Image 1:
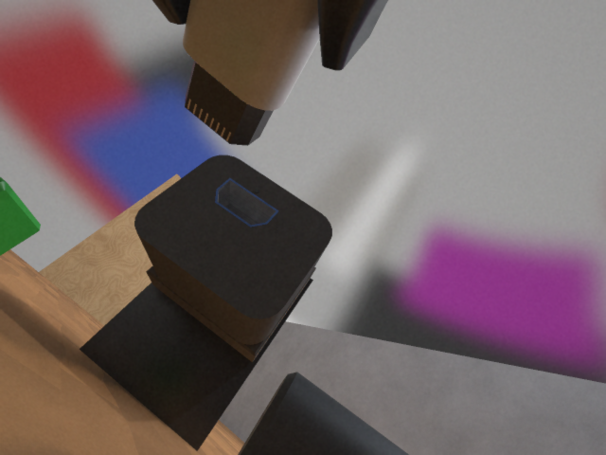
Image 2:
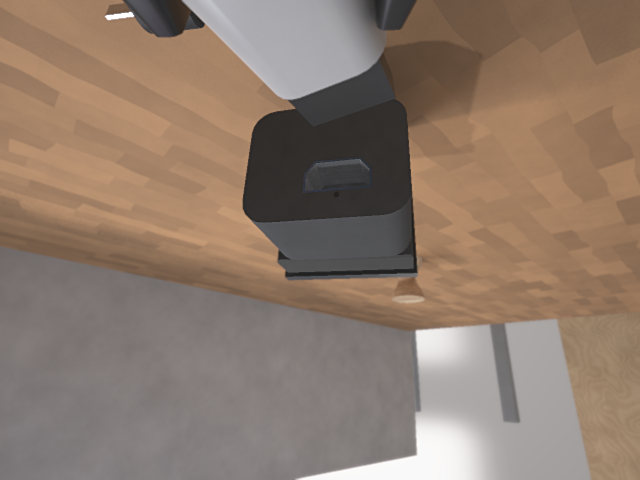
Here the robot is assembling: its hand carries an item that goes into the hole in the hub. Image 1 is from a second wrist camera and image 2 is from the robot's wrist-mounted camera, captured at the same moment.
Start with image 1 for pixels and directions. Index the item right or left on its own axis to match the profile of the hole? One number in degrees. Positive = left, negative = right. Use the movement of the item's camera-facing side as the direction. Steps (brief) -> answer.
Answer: Across its tip, its midline runs from (188, 94) to (249, 144)
Matched to the hole, that would run from (190, 93) to (248, 145)
So it's rolled about 4° right
Final answer: 4

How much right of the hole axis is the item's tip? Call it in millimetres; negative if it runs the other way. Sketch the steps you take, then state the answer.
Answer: Tip at (219, 119), hole at (243, 204)
Gap along the axis ≈ 35.7 mm
Pushed straight in, it lands at (220, 192)
Its miss has a component of 23.3 px left
Scale that way ≈ 2.55 px/mm
Offset = 23.3 / 2.55 = 9.1 mm
Final answer: -9.1

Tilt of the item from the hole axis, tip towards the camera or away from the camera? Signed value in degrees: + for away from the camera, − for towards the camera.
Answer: -1

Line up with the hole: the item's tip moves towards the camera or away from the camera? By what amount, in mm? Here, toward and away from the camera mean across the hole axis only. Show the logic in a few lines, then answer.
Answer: Image 1: tip at (219, 119), hole at (243, 204)
Image 2: tip at (350, 94), hole at (337, 174)
Let g be the gap along the axis, d the offset away from image 1's camera, and s the offset to the right in image 1
s ≈ -9.2 mm
In image 1 it looks 25.0 mm out along the axis: 0.59 g + 0.81 d + 0.05 s = 25.0
In image 2 it looks 18.9 mm out along the axis: 0.57 g - 0.76 d - 0.3 s = 18.9
Solving: g = 35.6 mm, d = 5.5 mm
Final answer: Towards, 5.5 mm

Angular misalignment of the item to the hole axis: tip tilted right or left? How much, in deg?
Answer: Left, 16°
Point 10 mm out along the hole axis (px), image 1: (245, 188)
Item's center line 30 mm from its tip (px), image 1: (255, 22)
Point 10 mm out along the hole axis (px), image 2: (331, 158)
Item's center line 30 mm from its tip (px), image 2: (295, 10)
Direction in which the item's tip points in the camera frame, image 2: [0.42, 0.18, 0.89]
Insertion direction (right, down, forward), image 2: [0.22, 0.38, 0.90]
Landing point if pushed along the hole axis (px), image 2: (365, 168)
